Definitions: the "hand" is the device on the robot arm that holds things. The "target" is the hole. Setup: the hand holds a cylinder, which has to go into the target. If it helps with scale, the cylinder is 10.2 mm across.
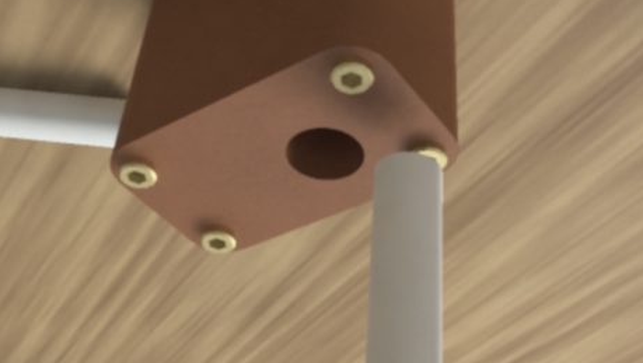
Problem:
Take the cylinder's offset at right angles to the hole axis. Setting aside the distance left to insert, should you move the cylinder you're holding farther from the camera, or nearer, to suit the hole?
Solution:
Farther

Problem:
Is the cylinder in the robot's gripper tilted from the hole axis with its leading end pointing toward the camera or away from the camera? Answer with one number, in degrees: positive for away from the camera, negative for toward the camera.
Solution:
-5

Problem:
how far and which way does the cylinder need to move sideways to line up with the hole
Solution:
13.0 mm left
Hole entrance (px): [324, 154]
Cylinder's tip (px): [408, 172]
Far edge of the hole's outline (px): [324, 180]
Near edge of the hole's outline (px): [325, 127]
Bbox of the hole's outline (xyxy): [285, 127, 364, 180]
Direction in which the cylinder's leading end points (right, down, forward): [0.09, -0.80, 0.59]
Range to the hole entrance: 16.6 cm
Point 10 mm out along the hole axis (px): [320, 203]

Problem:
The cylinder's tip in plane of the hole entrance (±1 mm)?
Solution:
No
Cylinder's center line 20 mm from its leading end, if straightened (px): [406, 282]
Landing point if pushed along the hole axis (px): [408, 136]
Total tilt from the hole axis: 5°
